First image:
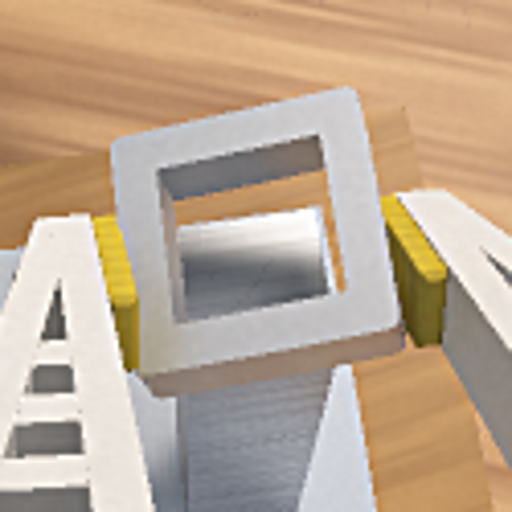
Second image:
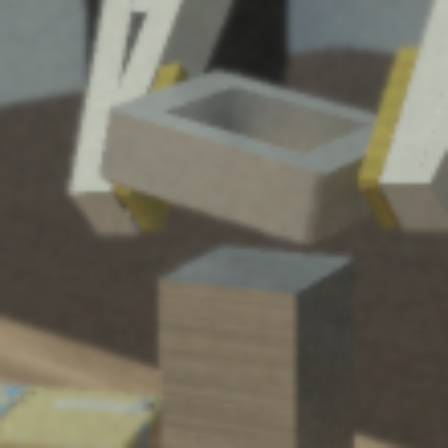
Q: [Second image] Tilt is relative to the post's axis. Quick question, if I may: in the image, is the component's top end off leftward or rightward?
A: It is off 10.7° rightward.
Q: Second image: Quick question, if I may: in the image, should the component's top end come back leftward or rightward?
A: It should come back 10.7° leftward.
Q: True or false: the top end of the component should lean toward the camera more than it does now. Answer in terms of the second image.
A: False
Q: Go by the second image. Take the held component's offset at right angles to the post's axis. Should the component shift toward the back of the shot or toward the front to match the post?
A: Toward the front
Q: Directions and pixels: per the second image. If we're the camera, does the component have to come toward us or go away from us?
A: toward us
